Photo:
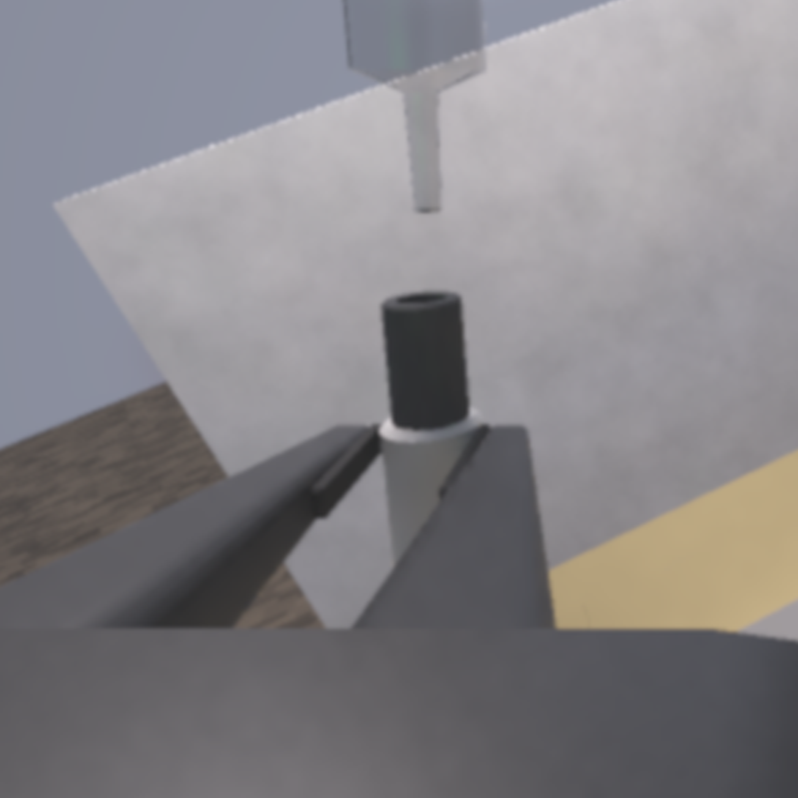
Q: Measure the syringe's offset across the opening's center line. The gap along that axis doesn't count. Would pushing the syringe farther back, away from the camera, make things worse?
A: Yes
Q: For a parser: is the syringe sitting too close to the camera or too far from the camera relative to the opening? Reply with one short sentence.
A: It is too far from the camera.
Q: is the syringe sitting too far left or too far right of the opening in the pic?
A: too far right
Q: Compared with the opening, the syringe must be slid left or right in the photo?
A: Left
